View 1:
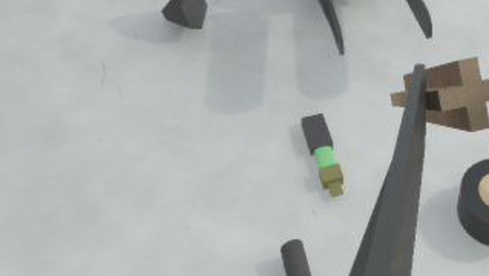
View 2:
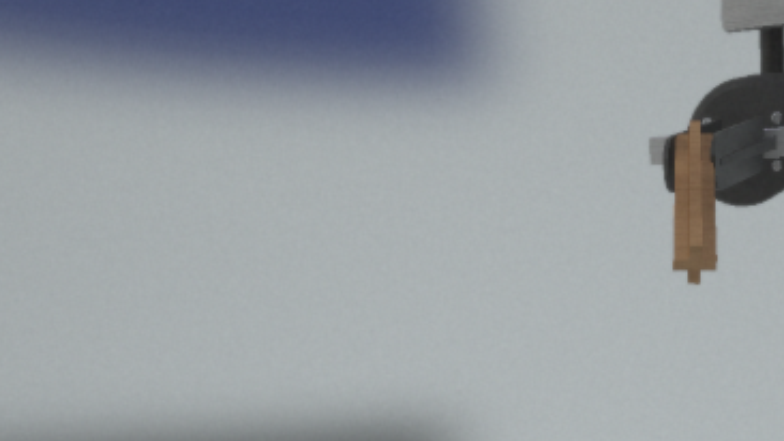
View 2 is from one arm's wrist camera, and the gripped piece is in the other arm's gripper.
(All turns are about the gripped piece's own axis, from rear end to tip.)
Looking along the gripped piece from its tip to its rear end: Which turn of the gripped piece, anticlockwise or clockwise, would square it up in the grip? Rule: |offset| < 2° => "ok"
Anticlockwise

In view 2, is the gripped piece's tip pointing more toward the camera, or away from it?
Toward

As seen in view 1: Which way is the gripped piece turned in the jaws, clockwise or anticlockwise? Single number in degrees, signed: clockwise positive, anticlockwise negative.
-11

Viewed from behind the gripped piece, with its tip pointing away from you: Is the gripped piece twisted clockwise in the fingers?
No
